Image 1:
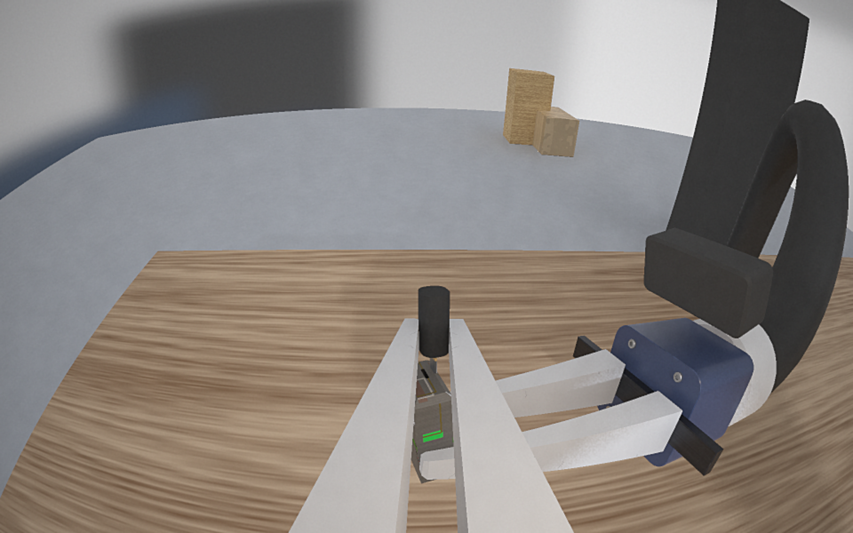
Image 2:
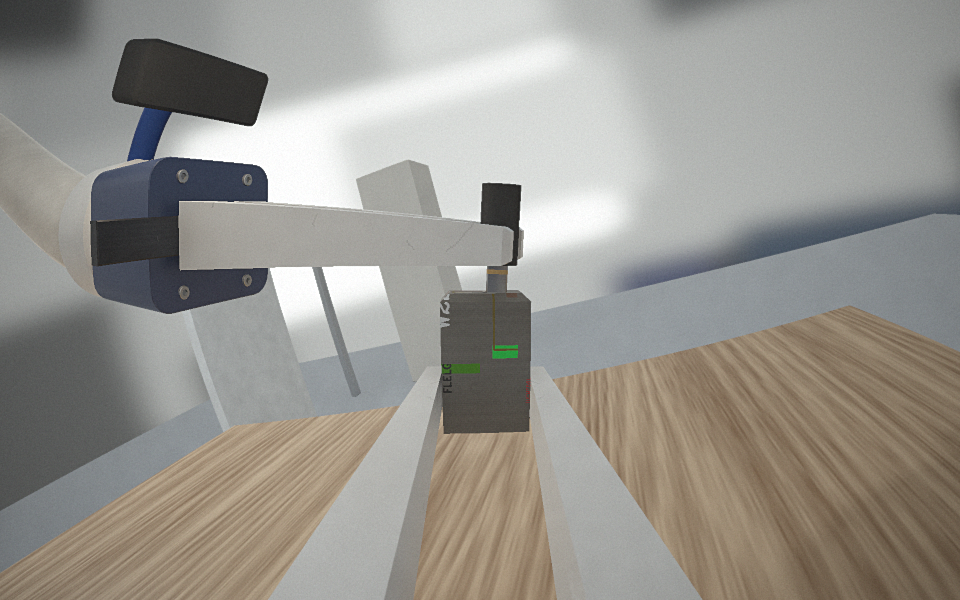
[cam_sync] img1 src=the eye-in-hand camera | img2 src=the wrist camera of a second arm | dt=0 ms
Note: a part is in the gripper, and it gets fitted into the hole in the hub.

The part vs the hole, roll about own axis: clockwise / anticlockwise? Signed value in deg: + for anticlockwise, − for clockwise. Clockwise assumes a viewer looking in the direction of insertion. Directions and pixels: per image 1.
0

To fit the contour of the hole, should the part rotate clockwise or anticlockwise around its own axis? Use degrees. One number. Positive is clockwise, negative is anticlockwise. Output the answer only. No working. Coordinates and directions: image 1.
0

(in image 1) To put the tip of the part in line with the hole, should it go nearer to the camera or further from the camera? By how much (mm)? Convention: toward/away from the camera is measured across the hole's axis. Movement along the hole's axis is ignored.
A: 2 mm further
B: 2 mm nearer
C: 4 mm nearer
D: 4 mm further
B

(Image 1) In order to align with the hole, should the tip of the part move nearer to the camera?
Yes

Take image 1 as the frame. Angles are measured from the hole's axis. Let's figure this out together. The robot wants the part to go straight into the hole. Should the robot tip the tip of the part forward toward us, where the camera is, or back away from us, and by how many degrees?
Back away from us, 4 degrees.

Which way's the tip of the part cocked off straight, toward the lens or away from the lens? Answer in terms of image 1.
Toward

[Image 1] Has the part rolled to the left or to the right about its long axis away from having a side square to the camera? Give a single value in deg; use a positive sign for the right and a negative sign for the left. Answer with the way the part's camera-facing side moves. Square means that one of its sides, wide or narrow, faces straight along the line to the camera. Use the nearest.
19

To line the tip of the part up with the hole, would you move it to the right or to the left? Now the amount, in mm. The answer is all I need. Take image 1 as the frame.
Left, 3 mm

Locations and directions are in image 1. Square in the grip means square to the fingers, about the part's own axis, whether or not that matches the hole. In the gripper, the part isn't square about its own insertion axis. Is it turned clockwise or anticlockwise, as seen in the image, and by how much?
anticlockwise, 19°

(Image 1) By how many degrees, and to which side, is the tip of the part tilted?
4° to the left

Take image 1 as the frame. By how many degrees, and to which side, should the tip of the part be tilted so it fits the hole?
4° to the right

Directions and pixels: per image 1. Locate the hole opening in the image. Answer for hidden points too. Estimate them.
[424, 373]

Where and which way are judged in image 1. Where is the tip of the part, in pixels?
[433, 369]

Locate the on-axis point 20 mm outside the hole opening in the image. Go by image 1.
[421, 322]

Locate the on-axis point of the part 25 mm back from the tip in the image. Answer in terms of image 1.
[433, 303]

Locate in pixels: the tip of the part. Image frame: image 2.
[496, 292]

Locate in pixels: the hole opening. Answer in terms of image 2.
[493, 292]

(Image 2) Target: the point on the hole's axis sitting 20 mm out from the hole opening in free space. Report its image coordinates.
[492, 220]

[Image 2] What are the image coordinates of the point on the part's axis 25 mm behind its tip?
[500, 199]

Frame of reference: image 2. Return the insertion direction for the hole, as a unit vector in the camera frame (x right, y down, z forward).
[0.01, 0.99, 0.10]

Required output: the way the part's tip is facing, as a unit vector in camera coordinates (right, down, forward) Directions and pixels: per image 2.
[-0.05, 0.98, 0.18]

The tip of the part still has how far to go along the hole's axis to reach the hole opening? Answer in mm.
0 mm

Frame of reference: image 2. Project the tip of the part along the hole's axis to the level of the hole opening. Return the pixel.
[496, 293]

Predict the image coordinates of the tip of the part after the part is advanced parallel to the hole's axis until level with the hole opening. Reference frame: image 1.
[433, 370]

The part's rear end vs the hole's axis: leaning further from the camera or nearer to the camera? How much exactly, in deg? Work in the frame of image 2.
Nearer, 4°

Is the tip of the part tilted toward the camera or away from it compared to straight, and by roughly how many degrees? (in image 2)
Away from the camera, 4°
